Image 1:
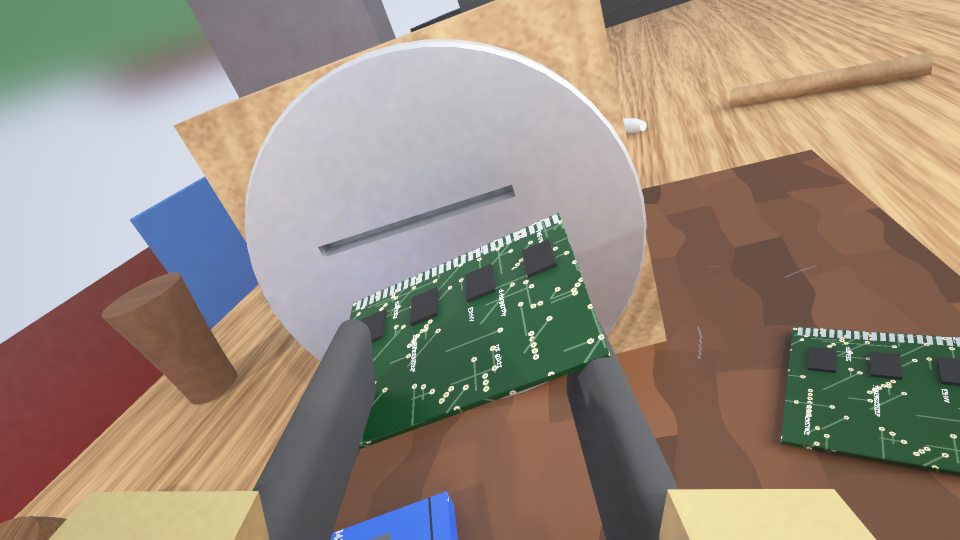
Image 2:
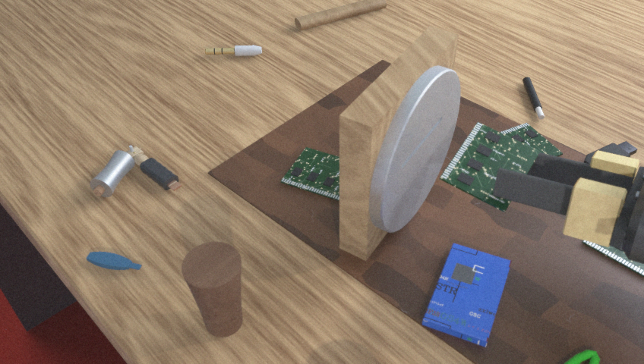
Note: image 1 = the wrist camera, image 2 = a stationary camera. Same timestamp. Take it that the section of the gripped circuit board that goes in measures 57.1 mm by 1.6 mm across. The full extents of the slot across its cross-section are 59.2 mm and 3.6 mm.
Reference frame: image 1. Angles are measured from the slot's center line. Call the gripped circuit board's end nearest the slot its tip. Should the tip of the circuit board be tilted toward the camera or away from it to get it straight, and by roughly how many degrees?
Away from the camera, 7°

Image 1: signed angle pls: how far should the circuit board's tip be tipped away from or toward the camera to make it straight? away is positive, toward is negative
+7°

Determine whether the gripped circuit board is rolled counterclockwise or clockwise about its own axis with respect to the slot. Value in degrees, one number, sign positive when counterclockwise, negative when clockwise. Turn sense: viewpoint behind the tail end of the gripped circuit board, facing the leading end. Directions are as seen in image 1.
8

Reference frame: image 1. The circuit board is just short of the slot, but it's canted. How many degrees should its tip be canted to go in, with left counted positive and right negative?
-4°

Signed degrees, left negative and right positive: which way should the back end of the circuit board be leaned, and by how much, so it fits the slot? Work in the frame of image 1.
-4°

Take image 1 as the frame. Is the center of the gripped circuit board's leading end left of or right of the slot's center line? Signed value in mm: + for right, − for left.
11.7

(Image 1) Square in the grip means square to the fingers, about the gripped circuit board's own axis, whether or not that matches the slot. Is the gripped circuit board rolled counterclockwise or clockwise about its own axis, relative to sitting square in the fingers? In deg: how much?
Counterclockwise, 26 deg

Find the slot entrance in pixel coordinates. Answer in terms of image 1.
(414,222)

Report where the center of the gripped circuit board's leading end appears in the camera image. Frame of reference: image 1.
(452,261)

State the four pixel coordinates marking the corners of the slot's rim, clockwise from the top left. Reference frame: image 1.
(317,247), (511,184), (515,196), (323,257)

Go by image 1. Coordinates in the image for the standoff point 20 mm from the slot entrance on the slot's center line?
(405,254)

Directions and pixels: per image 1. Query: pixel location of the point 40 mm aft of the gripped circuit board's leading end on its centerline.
(454,388)

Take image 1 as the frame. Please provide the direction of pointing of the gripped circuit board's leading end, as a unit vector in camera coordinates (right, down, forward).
[-0.06, -0.59, 0.80]

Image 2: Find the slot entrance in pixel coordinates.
(422,141)

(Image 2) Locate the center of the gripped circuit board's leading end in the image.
(459,149)

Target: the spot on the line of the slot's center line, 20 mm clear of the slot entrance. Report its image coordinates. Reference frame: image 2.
(450,152)

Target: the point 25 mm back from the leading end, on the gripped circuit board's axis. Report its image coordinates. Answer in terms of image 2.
(493,166)

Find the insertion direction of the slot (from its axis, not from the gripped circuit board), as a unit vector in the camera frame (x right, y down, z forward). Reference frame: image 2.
[-0.84, -0.37, 0.40]

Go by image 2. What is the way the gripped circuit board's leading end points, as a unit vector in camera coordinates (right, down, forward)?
[-0.84, -0.46, 0.30]

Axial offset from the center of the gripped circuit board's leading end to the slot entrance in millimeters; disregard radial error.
21.7 mm

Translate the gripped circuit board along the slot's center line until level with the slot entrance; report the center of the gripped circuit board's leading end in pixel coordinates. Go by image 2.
(429,138)

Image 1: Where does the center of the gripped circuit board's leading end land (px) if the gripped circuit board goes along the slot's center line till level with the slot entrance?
(455,226)
